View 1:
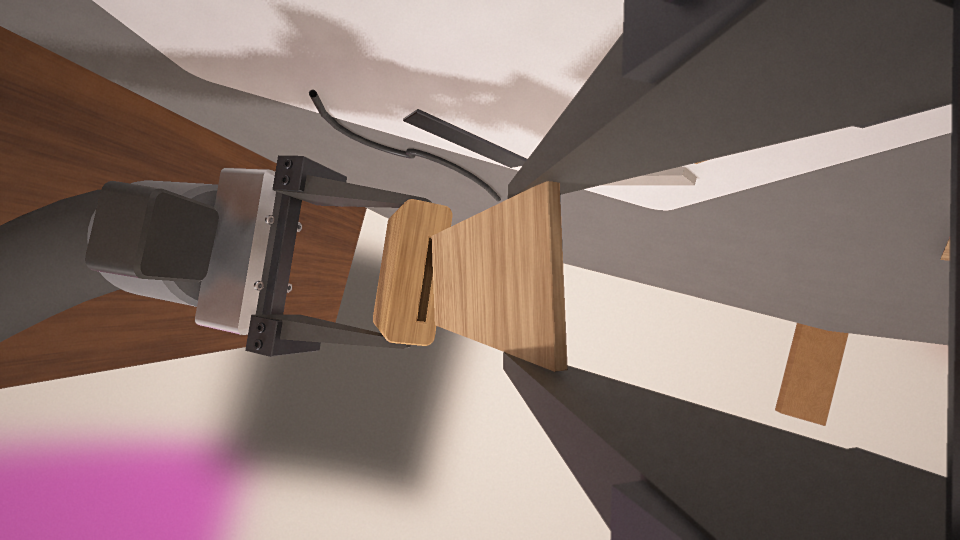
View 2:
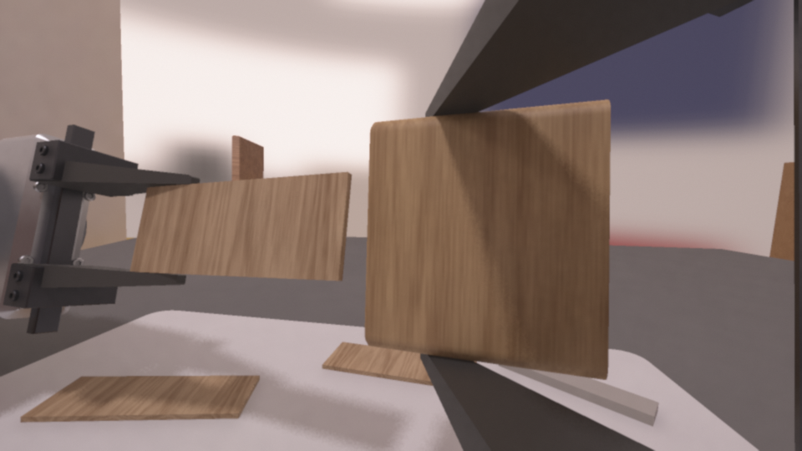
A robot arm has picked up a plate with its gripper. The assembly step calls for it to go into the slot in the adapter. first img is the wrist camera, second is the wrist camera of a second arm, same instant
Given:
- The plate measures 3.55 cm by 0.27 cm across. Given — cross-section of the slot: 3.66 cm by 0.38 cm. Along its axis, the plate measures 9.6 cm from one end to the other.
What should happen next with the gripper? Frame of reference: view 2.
Roll the plate 10° clockwise, as seen from its tail end. Then slide it straight in.

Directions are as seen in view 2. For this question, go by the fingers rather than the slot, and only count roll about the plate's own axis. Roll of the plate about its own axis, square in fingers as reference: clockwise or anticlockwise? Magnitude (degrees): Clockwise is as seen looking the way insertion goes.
4° anticlockwise
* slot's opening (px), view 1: [427, 279]
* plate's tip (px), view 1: [436, 280]
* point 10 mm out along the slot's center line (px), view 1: [432, 279]
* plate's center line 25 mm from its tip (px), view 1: [453, 279]
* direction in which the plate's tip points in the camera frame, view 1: [-0.33, 0.03, 0.94]
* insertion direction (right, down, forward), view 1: [-0.32, 0.00, 0.95]
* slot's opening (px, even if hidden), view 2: [387, 226]
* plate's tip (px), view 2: [345, 225]
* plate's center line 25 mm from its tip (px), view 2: [282, 226]
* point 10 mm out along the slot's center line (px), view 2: [358, 225]
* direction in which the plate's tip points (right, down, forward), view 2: [0.94, -0.02, -0.35]
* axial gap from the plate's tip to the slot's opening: 1.48 cm
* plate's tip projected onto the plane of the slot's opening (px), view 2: [388, 225]
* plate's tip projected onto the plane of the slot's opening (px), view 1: [428, 279]
